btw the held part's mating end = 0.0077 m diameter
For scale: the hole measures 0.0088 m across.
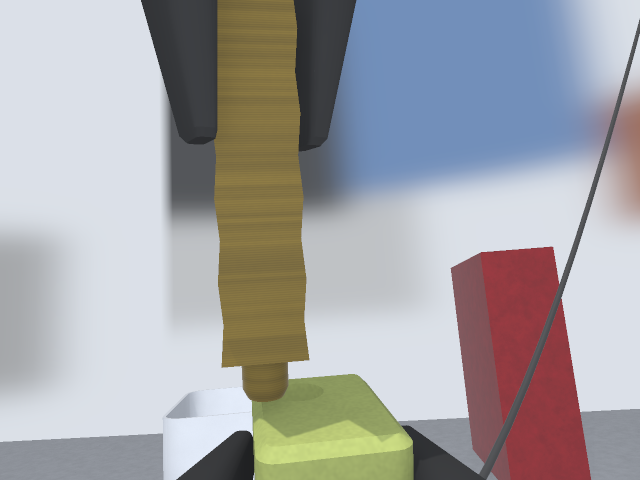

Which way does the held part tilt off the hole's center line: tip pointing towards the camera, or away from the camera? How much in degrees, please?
Away, 1°

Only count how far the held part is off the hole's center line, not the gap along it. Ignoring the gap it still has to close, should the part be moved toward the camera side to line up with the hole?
No

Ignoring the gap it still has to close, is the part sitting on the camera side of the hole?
Yes

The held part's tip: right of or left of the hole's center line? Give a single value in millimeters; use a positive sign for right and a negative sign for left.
-5.7

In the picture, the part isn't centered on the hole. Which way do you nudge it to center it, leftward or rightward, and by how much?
Rightward, 5.7 mm

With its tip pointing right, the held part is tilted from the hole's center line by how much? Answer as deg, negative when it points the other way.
0
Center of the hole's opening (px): (298, 391)
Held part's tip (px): (266, 394)
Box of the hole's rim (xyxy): [274, 383, 323, 401]
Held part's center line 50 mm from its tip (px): (254, 94)
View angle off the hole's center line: 70°
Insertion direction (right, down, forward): [0.03, 1.00, 0.02]
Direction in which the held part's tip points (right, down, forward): [0.04, 1.00, 0.04]
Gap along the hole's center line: 1.3 mm
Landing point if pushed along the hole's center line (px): (266, 402)
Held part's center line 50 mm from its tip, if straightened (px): (256, 95)
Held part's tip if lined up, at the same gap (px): (298, 384)
